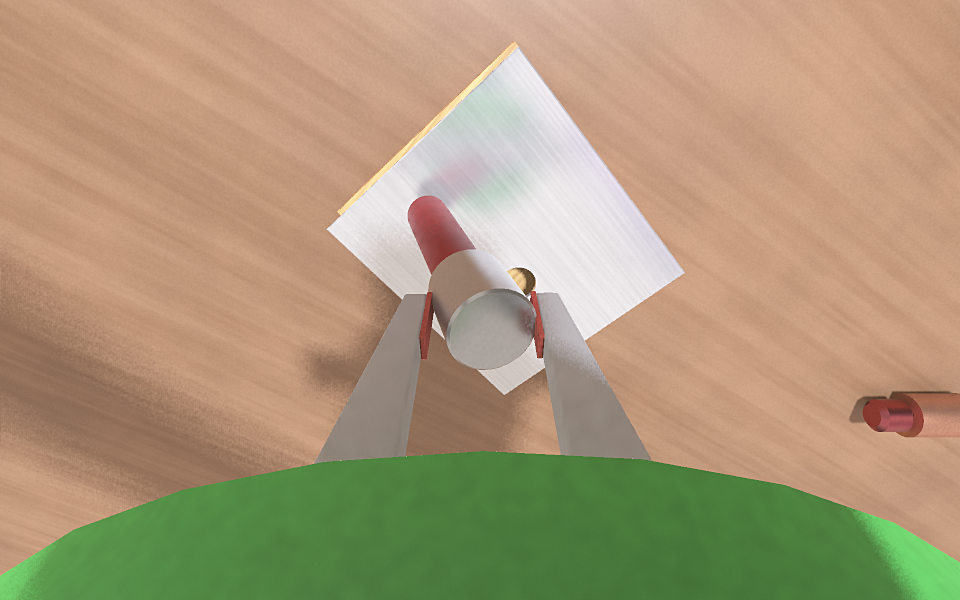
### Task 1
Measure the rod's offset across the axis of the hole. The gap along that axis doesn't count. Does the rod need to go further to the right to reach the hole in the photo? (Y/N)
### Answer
Y

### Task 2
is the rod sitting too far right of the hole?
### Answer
no

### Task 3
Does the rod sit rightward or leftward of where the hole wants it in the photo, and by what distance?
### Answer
Leftward, 28.0 mm

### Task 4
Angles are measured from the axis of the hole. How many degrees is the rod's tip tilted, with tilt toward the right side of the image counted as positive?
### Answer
-16°

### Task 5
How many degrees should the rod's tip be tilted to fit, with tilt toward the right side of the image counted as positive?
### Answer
16°

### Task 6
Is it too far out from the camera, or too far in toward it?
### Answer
Too far in toward the camera, 25.8 mm.
